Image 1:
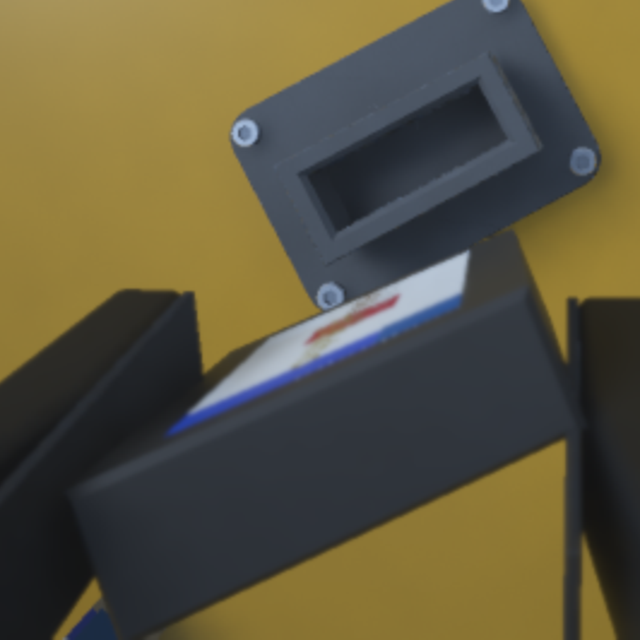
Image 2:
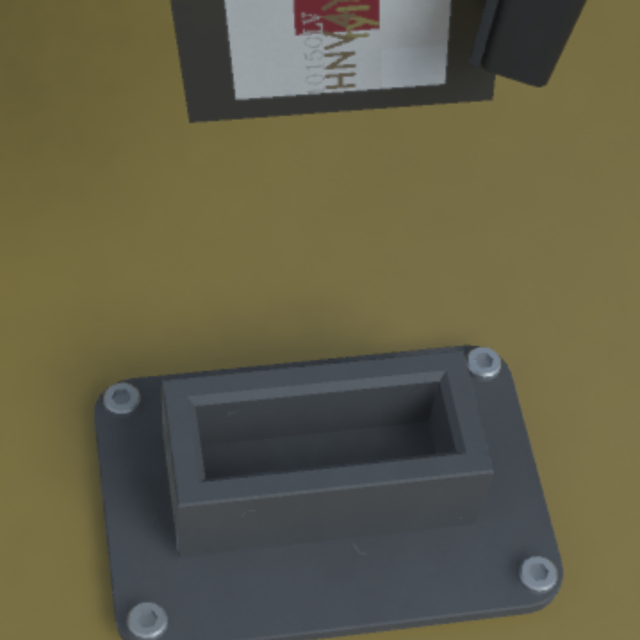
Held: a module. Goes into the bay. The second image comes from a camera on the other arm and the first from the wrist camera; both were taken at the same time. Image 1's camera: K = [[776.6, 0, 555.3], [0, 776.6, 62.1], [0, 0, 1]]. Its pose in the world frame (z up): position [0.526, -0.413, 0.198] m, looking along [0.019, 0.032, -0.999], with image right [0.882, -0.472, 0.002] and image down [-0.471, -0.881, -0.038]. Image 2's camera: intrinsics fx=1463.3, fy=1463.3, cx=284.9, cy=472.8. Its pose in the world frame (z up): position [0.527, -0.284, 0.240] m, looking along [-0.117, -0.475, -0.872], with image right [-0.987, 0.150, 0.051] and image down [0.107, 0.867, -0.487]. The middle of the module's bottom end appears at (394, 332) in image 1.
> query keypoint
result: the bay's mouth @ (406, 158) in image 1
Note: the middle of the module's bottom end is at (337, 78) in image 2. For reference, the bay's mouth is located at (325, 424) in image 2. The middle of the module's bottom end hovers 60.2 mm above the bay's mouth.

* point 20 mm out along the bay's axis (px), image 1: (387, 167)
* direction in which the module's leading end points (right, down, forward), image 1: [-0.09, 0.09, 0.99]
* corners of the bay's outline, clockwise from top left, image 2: (195, 402), (440, 377), (457, 447), (205, 474)
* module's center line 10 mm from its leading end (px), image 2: (336, 27)
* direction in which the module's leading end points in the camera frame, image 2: [0.05, 0.47, 0.88]
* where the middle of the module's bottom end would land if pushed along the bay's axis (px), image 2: (310, 319)
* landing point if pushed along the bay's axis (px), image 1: (450, 248)

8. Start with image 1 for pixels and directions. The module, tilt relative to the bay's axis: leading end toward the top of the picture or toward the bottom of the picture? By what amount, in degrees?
3° down

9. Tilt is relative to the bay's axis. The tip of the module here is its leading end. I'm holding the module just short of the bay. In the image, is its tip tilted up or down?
Down

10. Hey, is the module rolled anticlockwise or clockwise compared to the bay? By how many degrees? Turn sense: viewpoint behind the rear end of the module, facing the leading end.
6° clockwise

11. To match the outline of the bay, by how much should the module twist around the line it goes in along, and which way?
Anticlockwise, 6°.

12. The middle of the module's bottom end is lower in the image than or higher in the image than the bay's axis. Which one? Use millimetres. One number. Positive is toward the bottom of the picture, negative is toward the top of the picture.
20

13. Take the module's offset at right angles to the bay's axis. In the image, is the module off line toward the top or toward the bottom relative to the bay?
Toward the bottom

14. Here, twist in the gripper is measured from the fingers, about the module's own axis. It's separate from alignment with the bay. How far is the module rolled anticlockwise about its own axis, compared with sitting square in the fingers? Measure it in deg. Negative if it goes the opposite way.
23

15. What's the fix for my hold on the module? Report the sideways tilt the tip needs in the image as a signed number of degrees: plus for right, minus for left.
5°
